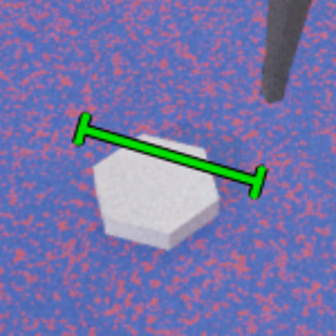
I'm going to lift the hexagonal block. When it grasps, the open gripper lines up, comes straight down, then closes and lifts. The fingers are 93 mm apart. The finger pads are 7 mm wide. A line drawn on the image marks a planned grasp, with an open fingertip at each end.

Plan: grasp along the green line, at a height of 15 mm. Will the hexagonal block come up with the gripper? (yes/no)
no
